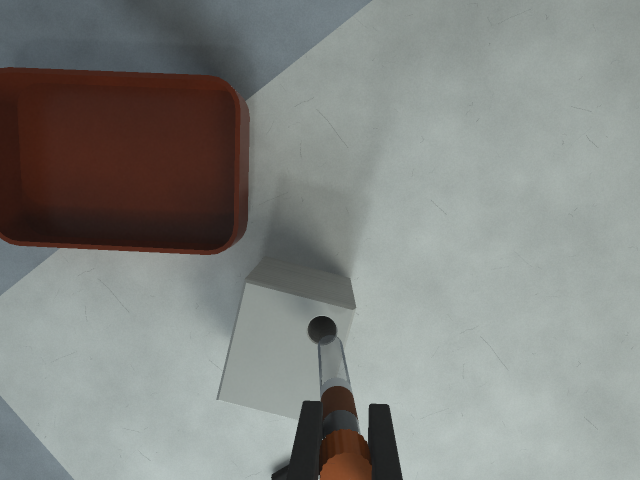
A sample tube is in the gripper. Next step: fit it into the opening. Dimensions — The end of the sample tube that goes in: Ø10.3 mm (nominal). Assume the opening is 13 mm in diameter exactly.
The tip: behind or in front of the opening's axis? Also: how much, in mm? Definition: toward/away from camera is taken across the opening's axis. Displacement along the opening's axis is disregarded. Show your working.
Tip at (330, 346), opening at (322, 330)
Gap along the axis ≈ 16.1 mm
Pushed straight in, it lands at (330, 331)
Its miss has a component of 1.3 px away from the viewer
Scale that way ≈ 2.15 px/mm
Offset = 1.3 / 2.15 = 0.6 mm
Answer: behind, 0.6 mm
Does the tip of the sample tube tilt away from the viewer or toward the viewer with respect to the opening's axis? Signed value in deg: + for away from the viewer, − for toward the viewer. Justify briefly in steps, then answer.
If it were straight, the sample tube would be seen about 22° from end-on
It's seen about 24° from end-on
Its rear end leans 24 - 22 = 2° away from the viewer, so its tip points toward the viewer
Answer: -2
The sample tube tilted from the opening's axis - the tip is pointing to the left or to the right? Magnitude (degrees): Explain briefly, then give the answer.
Tip at (330, 346)
50 mm back along its center line: (339, 417)
If it were straight, that would be at (329, 414)
The difference has a component of 9.8 px to the right
At about 3.48 px/mm, that's 9.8 / 3.48 = 2.8 mm
Its rear end leans asin(2.8 / 50) = 3° that way, so its tip points to the left
Answer: left, 3°
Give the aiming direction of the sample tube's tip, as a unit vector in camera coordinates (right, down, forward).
[-0.03, -0.16, 0.99]
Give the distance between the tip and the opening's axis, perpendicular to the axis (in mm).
3.7 mm
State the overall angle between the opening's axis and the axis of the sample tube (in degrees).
3°
